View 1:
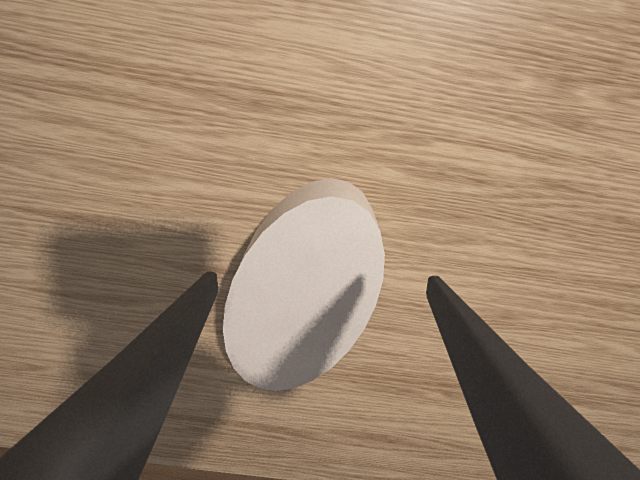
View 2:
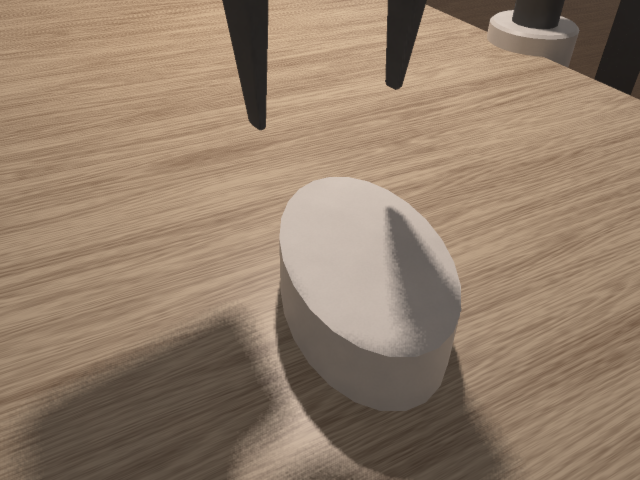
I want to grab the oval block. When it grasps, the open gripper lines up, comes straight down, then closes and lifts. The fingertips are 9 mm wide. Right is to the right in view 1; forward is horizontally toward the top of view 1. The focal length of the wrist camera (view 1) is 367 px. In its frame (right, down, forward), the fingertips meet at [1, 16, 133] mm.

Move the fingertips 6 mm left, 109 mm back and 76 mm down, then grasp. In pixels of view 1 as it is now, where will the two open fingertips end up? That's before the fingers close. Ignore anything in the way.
[258, 363] and [370, 366]

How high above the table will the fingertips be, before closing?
9 mm

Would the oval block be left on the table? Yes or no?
Yes

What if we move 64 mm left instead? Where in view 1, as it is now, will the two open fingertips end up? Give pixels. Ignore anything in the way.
[44, 280] and [251, 284]

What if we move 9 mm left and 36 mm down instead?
[219, 240] and [387, 243]
